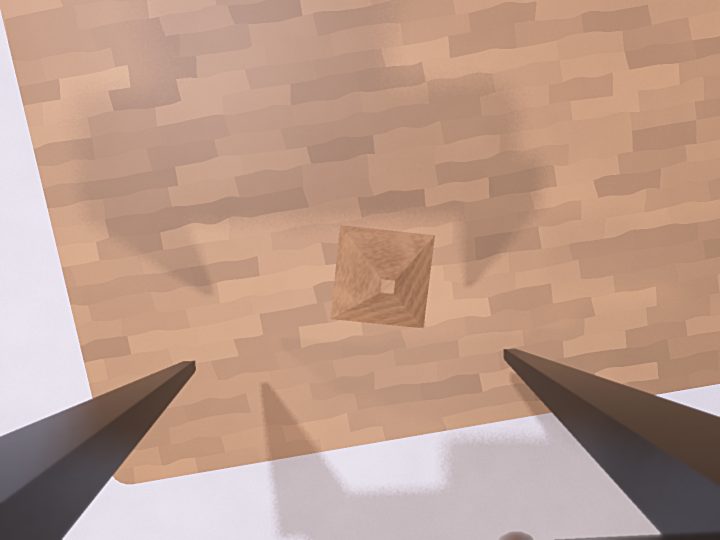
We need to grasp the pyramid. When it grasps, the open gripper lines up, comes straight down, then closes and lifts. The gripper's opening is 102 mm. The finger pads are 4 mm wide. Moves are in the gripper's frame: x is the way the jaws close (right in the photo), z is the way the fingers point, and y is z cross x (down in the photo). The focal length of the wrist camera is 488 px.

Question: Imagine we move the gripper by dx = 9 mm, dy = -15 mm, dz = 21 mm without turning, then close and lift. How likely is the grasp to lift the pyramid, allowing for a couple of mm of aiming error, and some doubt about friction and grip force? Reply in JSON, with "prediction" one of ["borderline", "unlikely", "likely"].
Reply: {"prediction": "unlikely"}

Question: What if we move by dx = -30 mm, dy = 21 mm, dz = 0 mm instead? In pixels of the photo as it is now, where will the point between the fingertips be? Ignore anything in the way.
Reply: (264, 423)

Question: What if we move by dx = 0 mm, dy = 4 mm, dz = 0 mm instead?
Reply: (351, 372)
